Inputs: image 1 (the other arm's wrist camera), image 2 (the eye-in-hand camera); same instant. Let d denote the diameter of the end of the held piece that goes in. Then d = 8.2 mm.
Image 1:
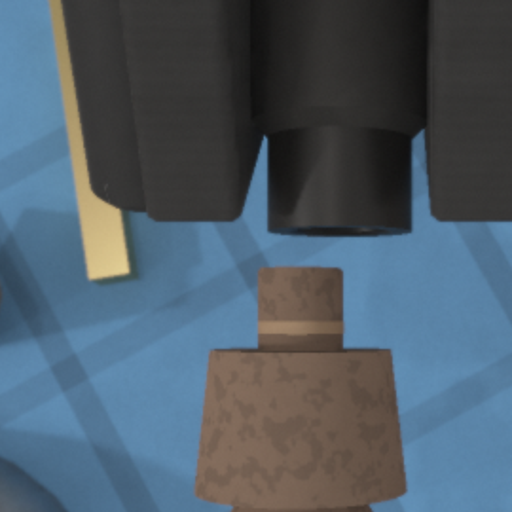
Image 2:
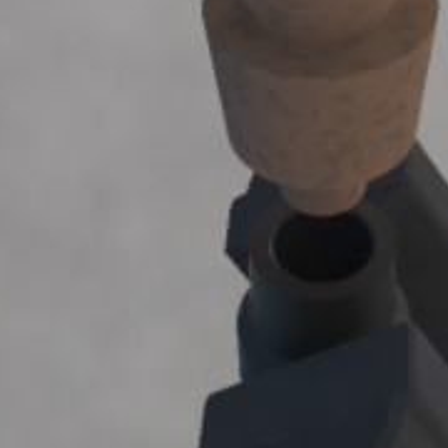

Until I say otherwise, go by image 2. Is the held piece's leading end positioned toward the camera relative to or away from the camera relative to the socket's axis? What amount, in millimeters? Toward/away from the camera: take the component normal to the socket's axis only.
4 mm away
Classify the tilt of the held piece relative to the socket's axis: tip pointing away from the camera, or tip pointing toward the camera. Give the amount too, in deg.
0 degrees
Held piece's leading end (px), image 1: (300, 268)
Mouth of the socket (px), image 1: (340, 231)
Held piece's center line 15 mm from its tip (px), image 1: (301, 423)
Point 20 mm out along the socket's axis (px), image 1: (340, 439)
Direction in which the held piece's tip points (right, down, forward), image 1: [0.00, -1.00, -0.04]
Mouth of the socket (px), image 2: (322, 242)
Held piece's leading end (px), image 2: (322, 185)
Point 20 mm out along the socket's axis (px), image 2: (320, 75)
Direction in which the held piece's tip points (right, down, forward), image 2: [0.00, 0.85, 0.52]
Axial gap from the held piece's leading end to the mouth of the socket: 4 mm
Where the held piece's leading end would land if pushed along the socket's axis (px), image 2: (323, 212)
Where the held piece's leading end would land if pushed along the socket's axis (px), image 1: (300, 231)
